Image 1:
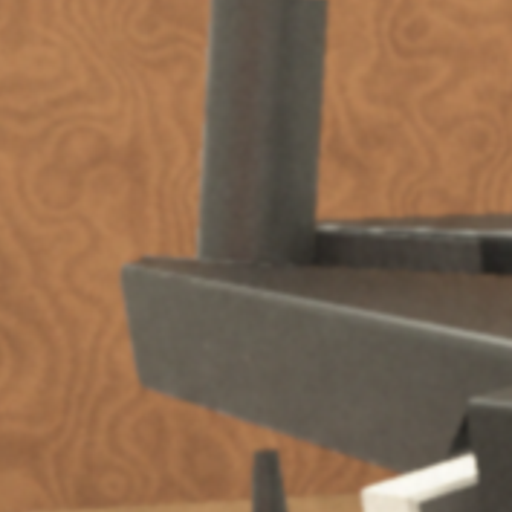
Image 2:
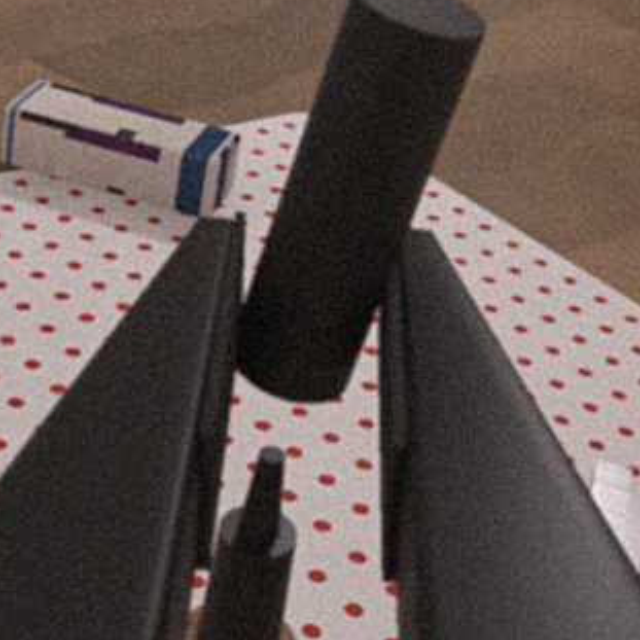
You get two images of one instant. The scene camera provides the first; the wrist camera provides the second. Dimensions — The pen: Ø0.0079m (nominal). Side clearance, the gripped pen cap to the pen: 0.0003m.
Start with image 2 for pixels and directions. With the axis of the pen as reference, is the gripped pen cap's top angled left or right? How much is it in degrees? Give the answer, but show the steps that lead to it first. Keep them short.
Bottom at (287, 366)
30 mm back along its center line: (399, 62)
If it were straight, that would be at (346, 49)
The difference has a component of 54.7 px right
At about 12.69 px/mm, that's 54.7 / 12.69 = 4.3 mm
Its top leans asin(4.3 / 30) = 8° that way, so its bottom points left
=> 8 degrees right
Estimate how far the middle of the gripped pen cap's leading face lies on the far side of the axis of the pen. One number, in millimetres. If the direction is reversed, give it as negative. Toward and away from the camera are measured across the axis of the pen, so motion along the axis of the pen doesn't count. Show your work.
Image 2: bottom at (287, 366), pen at (272, 453)
Image 1: bottom at (249, 365), pen at (265, 450)
Let g be the gap along the axis, d the offset away from image 2's camera, and s the offset to the right in image 2
s ≈ -0.1 mm
In image 2 it looks 7.5 mm out along the axis: 0.81 g + 0.59 d = 7.5
In image 1 it looks 8.1 mm out along the axis: 0.99 g + 0.12 d + 0.08 s = 8.1
Solving: g = 8.0 mm, d = 1.8 mm
=> 1.8
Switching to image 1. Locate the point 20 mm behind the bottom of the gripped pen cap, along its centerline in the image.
(261, 153)
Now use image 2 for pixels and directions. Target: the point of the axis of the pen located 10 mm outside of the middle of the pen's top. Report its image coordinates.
(290, 358)
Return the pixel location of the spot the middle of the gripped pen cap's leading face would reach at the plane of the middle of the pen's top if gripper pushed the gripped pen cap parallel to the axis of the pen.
(273, 442)
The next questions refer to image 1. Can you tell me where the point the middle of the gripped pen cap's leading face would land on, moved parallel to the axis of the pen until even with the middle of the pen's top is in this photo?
(254, 449)
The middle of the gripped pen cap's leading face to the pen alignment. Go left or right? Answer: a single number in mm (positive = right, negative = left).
1.0
